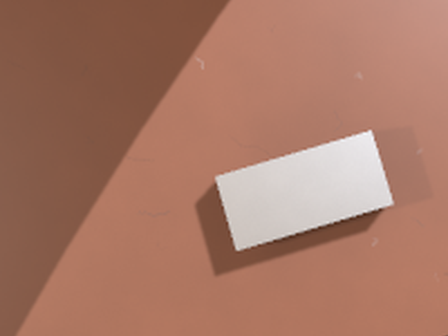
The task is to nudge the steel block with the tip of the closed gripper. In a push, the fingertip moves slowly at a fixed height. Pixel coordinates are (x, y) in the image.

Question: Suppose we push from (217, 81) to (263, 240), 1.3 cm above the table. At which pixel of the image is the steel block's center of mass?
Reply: (304, 189)

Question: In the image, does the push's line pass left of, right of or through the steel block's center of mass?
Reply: Left of it

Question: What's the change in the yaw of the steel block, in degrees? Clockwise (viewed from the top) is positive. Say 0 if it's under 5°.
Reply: -53
